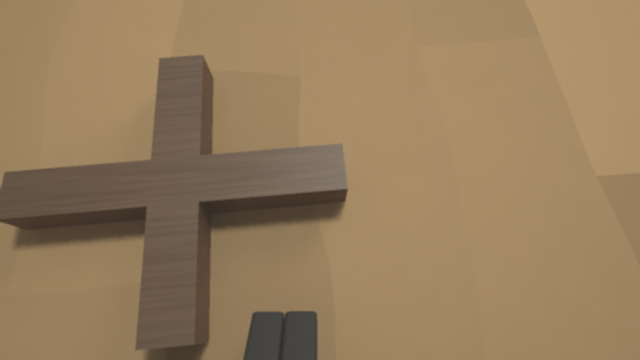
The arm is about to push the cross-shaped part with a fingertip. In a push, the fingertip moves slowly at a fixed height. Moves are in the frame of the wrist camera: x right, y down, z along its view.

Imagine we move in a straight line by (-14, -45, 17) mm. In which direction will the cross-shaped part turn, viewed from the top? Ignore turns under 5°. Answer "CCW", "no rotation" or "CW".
CCW
